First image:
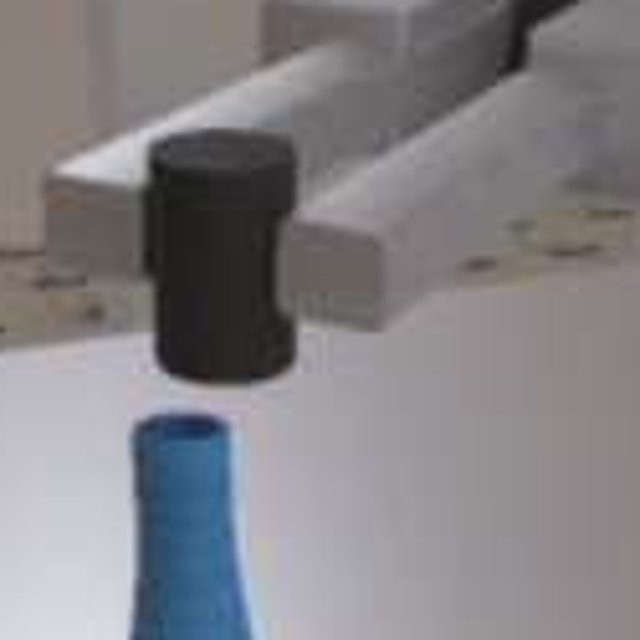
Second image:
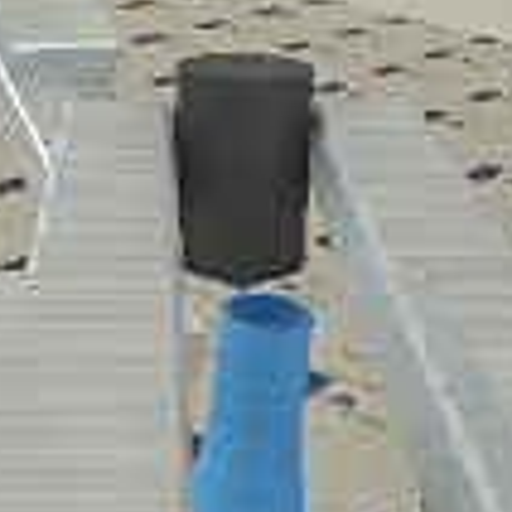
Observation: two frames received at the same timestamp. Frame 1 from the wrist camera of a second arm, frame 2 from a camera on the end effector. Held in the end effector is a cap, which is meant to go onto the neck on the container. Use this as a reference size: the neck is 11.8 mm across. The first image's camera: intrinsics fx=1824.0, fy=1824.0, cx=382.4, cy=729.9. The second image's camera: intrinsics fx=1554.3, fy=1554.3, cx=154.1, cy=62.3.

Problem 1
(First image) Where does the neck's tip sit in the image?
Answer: [179, 427]
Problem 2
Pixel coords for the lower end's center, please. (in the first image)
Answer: [225, 360]
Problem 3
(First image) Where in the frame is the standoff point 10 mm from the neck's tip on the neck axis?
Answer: [175, 343]
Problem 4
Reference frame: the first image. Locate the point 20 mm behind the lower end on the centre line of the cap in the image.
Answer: [222, 189]
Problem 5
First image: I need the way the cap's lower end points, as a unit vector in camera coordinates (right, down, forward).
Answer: [-0.03, 0.83, 0.55]
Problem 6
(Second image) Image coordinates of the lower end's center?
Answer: [238, 261]
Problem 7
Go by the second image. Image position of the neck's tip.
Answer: [267, 310]
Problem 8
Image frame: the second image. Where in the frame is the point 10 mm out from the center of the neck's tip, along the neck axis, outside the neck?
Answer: [275, 236]
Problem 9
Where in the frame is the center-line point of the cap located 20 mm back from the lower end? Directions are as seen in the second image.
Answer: [243, 101]
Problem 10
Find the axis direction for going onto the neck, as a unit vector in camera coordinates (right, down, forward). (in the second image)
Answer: [-0.08, 0.96, 0.26]
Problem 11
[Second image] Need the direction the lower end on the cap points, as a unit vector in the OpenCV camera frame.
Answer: [-0.02, 0.98, 0.19]
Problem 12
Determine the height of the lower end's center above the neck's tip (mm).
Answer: 8 mm
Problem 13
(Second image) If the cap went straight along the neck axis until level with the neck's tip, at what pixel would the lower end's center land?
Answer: [232, 319]
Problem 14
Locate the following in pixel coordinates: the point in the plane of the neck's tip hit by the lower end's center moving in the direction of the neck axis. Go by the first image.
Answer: [228, 423]
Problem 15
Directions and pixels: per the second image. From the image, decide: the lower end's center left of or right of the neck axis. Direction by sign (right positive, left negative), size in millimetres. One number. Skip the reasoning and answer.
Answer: -4
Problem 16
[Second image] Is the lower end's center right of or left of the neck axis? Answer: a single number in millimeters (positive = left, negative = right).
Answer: 4
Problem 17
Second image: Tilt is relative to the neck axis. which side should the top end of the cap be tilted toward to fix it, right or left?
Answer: right
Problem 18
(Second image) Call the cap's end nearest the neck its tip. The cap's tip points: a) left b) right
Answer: b
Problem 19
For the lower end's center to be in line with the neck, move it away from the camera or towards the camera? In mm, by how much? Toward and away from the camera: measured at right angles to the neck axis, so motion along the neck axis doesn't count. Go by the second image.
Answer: away, 4 mm
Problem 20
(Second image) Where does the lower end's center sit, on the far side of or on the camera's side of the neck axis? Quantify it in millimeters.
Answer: camera's side, 4 mm
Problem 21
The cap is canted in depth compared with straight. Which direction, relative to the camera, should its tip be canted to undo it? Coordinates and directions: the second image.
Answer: Away from the camera
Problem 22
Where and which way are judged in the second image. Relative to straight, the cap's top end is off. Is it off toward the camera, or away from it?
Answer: away
